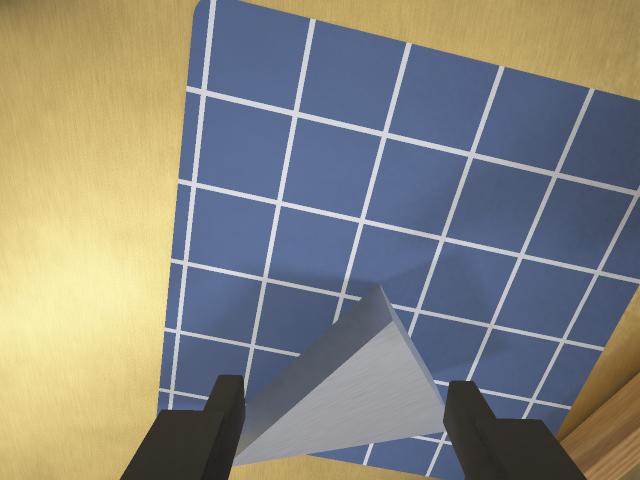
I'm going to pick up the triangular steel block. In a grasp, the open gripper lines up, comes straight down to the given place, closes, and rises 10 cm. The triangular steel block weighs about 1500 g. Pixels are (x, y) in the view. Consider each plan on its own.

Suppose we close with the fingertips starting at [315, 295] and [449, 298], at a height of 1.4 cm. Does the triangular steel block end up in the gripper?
No

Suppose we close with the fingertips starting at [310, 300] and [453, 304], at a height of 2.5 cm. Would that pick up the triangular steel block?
No
